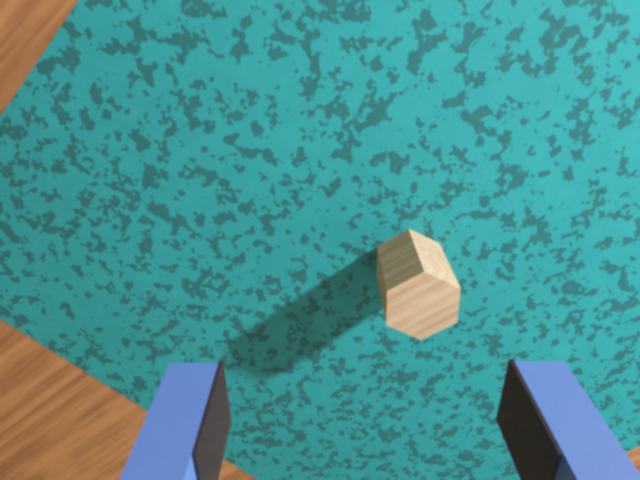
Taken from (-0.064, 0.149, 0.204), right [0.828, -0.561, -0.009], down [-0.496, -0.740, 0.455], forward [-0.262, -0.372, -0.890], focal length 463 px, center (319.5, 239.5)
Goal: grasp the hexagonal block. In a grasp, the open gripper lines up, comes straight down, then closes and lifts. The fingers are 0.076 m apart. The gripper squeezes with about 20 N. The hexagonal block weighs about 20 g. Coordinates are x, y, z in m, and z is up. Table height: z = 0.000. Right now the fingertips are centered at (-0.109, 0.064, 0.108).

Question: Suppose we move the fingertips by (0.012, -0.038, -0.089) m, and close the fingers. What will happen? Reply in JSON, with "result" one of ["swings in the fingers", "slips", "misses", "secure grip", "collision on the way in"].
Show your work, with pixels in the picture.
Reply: Open fingertips: (332, 289) and (494, 288)
Their height above the table: 0.019 m
Way in: clear.
The fingers overlap it by 0.021 m from their tips.
Width at the pads: 0.030 m
Once gripped, the pads press on it head-on.
Weight: about 20 g
Center of mass: (414, 281), 0.006 m horizontally from the middle of where it's gripped
The pads can hold that.
Answer: {"result": "secure grip"}
